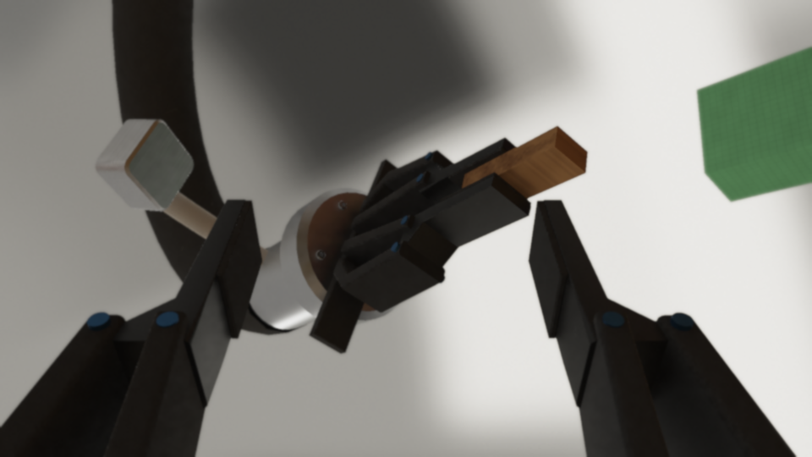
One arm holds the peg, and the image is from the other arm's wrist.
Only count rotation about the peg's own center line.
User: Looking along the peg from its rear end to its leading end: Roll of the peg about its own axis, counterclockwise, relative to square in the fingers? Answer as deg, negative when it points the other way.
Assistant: -3.7
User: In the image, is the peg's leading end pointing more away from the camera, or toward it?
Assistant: Toward
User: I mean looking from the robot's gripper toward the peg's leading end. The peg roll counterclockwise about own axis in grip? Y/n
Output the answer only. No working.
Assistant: No
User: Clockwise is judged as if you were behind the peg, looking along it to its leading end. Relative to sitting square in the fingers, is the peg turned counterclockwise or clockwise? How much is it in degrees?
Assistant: 3.7° clockwise
